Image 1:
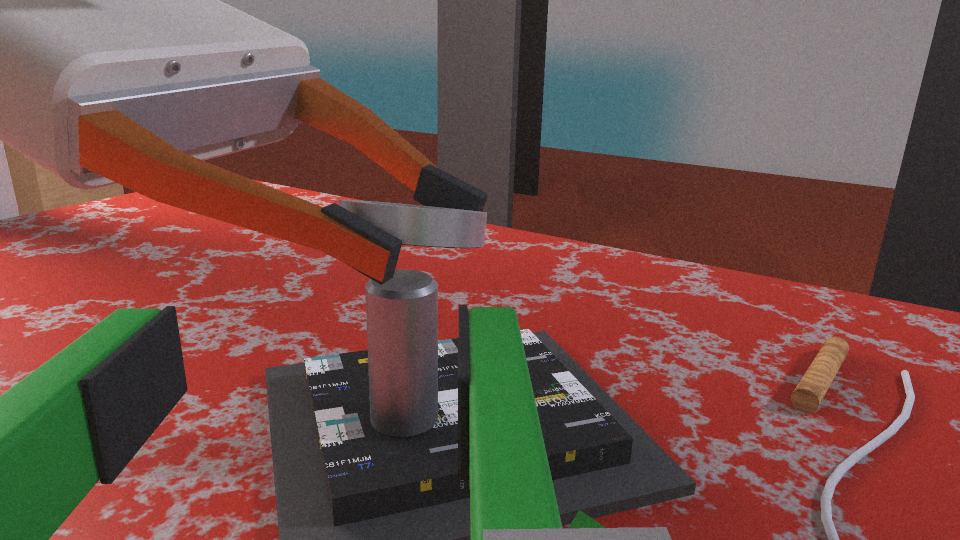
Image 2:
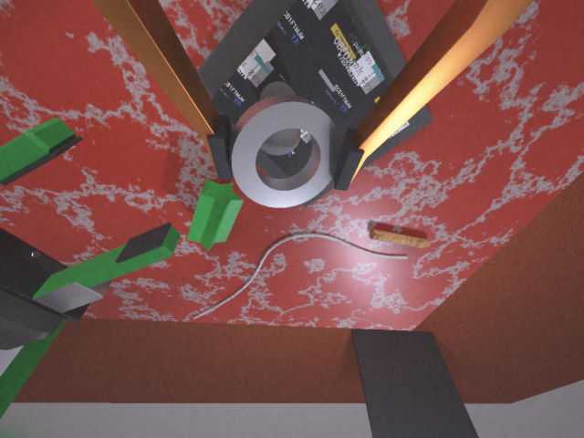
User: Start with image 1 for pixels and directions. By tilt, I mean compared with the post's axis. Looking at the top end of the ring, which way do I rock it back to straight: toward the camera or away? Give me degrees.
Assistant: Toward the camera, 14°

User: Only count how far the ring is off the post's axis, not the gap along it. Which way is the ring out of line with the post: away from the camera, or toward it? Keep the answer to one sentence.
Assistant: It is out of line away from the camera.

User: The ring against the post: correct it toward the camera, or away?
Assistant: toward the camera

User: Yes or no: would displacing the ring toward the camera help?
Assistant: Yes

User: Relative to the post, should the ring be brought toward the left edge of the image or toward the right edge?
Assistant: It should be brought toward the left edge.

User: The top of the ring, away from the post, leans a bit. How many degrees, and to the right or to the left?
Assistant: 5° to the right

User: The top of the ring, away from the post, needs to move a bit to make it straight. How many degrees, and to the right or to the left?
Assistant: 5° to the left
